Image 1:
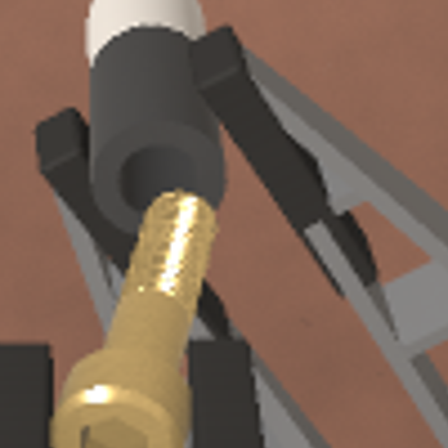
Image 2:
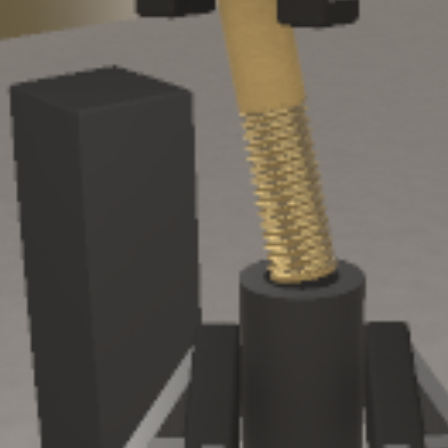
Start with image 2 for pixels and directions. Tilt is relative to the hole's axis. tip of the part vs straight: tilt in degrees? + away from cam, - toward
-6°
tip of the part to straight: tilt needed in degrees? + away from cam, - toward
+6°
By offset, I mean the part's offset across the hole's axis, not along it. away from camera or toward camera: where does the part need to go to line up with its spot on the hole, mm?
away from camera, 4.6 mm
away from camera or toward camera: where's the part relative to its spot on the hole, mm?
toward camera, 4.6 mm
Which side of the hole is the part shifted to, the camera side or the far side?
The camera side, 4.6 mm.
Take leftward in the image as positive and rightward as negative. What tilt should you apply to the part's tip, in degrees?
10°
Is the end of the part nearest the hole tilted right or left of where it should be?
right
